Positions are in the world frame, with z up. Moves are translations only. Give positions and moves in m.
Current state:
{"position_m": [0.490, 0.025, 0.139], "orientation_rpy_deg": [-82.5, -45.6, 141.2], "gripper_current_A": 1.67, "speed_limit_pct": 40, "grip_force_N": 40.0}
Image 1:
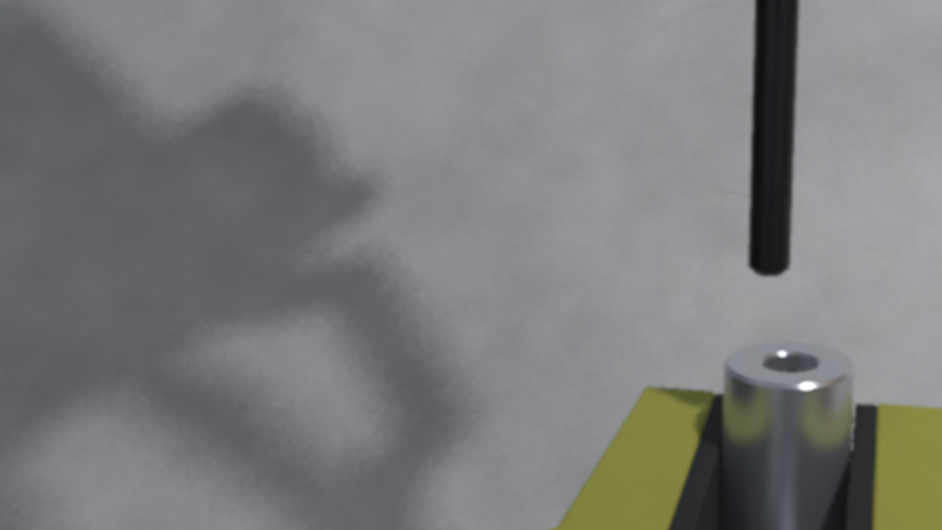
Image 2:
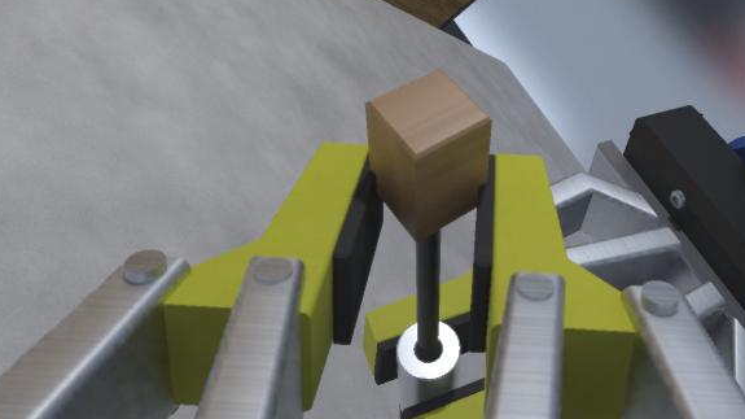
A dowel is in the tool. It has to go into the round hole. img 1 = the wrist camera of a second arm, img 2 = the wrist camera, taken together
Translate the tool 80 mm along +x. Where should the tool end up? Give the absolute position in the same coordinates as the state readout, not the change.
[0.570, 0.025, 0.139]

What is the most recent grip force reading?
40.0 N
